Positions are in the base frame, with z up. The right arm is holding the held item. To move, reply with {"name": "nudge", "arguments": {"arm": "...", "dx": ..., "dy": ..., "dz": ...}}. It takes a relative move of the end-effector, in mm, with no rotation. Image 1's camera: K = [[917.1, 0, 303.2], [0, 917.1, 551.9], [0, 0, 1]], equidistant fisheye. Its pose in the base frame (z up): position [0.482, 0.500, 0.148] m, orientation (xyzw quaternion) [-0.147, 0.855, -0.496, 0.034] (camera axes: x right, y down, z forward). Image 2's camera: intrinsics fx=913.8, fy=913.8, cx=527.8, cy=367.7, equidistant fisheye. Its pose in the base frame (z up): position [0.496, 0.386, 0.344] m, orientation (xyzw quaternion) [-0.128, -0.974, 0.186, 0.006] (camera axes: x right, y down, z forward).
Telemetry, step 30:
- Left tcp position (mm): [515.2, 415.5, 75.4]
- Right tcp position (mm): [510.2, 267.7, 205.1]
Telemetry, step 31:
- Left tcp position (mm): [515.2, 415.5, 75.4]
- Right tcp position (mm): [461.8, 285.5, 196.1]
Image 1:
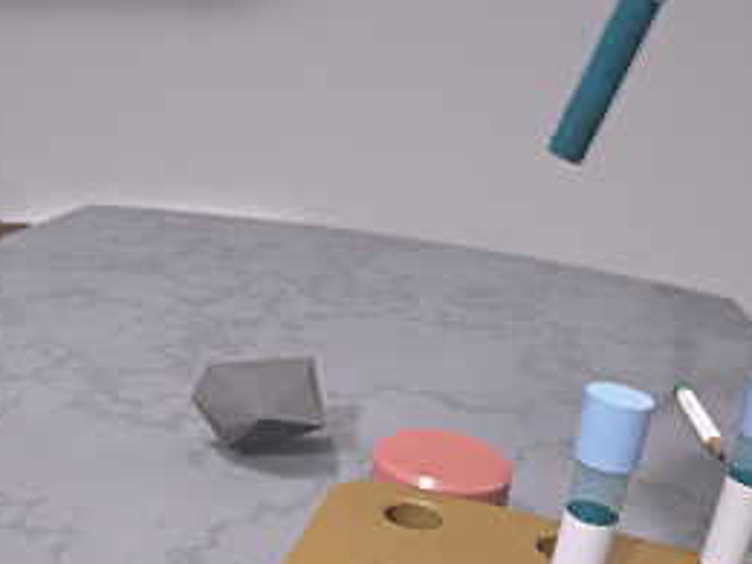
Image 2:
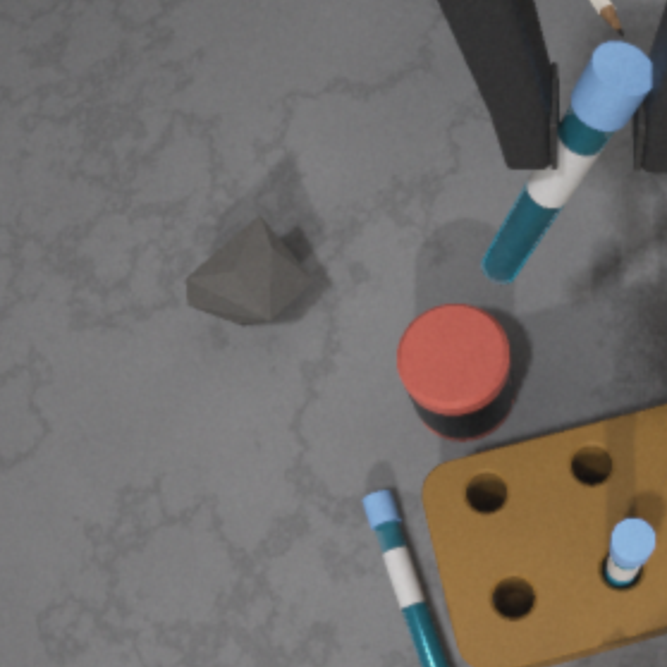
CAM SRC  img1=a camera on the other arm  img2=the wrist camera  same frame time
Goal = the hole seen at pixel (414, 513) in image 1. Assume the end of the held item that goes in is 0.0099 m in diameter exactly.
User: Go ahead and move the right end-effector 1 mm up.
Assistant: {"name": "nudge", "arguments": {"arm": "right", "dx": 0.0, "dy": 0.0, "dz": 1.0}}
